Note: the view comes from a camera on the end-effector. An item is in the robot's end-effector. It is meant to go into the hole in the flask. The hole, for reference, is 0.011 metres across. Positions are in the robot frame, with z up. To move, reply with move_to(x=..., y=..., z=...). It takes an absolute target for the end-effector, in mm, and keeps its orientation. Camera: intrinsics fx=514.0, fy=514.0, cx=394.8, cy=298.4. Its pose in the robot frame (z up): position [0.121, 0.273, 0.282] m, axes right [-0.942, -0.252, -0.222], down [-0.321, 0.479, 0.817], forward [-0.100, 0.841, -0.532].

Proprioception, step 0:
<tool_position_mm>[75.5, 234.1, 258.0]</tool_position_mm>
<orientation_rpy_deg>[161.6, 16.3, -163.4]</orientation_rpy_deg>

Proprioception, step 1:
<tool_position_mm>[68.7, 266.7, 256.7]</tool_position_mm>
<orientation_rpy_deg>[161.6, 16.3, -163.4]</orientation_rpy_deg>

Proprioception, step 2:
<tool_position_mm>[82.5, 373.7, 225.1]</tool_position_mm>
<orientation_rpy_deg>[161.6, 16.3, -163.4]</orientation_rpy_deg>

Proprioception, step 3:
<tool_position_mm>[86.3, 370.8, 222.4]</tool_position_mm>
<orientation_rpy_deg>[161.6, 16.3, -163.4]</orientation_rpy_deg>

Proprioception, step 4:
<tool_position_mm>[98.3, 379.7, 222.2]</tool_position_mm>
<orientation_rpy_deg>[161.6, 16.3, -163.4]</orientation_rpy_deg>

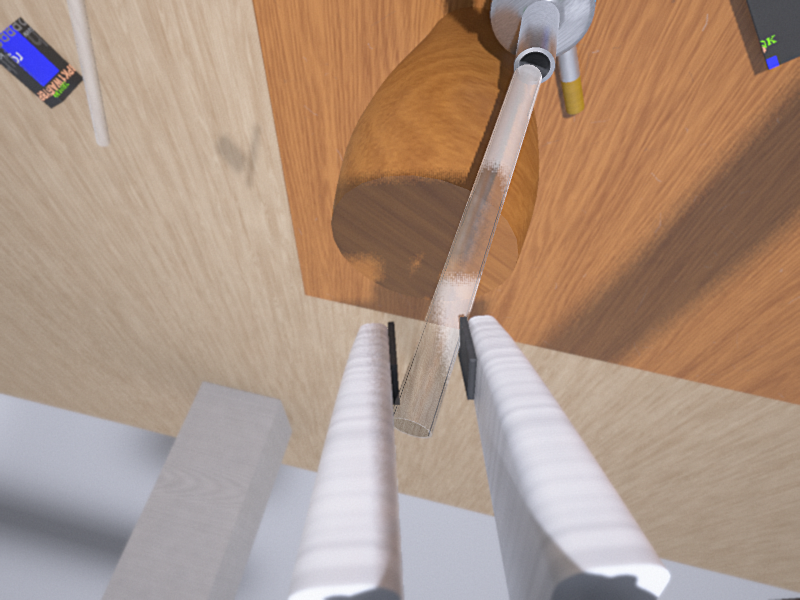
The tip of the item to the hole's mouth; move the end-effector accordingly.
move_to(x=97.7, y=376.1, z=220.4)
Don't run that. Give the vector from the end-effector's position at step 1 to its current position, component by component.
[29.6, 113.0, -34.5]
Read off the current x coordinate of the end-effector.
98.3 mm
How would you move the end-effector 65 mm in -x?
move_to(x=33.3, y=379.7, z=222.2)
